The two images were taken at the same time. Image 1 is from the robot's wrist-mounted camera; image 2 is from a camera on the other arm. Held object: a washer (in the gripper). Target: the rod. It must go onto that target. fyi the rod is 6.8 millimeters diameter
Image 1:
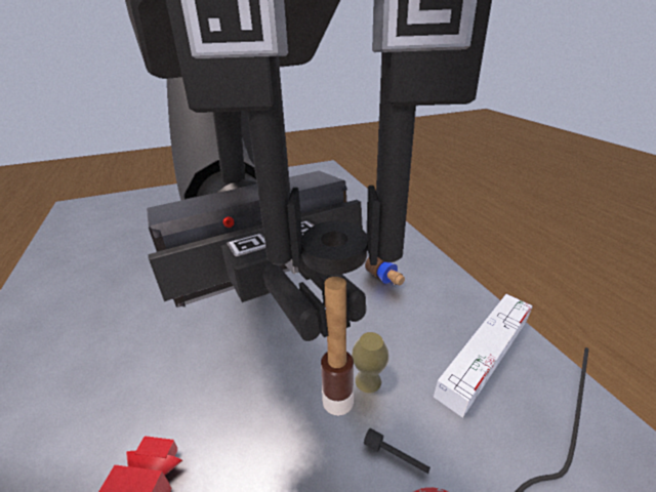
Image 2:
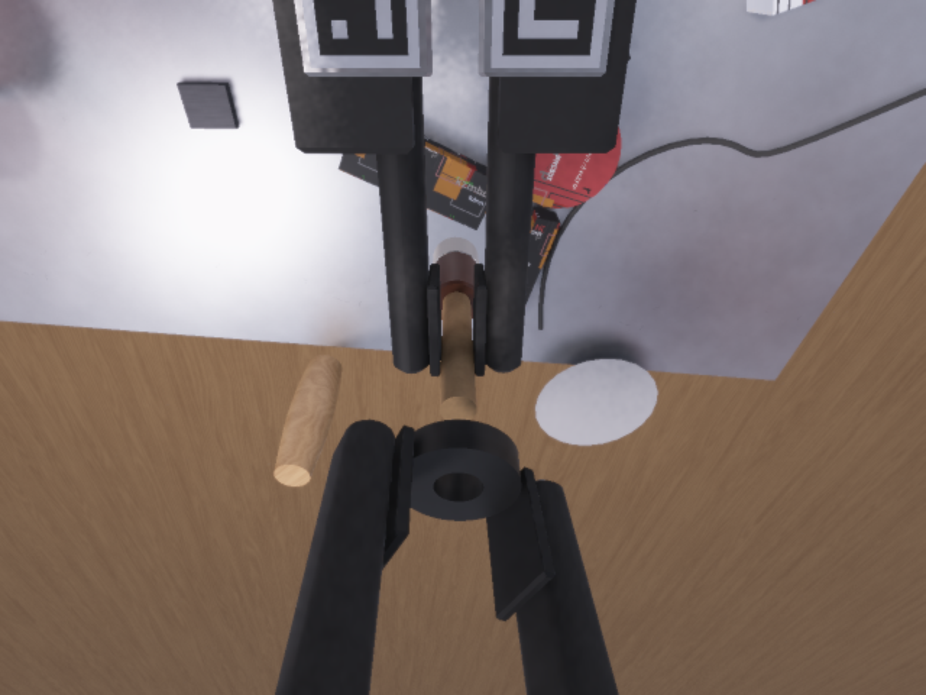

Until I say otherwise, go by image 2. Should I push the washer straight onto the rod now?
Not yet. Tilt the washer's back end 4° to the near side, pivoting on its leading end. Then slide it straight on.
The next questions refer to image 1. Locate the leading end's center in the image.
(334, 254)
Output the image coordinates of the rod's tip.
(335, 283)
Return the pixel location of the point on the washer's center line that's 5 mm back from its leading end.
(334, 240)
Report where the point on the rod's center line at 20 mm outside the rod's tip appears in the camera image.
(334, 228)
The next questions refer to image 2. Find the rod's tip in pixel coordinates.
(458, 410)
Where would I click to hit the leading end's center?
(459, 457)
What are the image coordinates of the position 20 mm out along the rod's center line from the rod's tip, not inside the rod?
(459, 504)
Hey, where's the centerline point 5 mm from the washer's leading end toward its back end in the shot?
(458, 483)
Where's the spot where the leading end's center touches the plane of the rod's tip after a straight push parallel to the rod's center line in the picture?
(458, 410)
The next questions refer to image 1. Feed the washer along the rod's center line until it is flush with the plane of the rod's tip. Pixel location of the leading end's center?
(335, 283)
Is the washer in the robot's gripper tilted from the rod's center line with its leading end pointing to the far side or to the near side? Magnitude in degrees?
4° to the far side
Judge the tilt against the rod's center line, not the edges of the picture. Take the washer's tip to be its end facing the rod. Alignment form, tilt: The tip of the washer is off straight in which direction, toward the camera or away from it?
The tip is off straight by 4° away from the camera.
